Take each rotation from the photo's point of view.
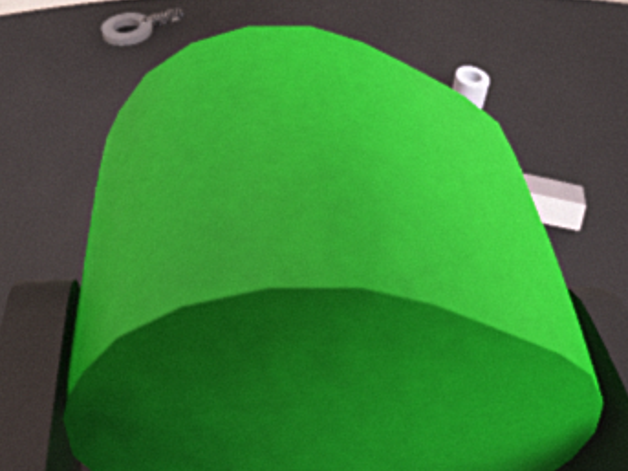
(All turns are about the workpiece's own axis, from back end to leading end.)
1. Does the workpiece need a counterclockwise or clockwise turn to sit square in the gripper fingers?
counterclockwise
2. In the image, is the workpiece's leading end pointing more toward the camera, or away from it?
away
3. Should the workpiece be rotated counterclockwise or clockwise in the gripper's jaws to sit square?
counterclockwise
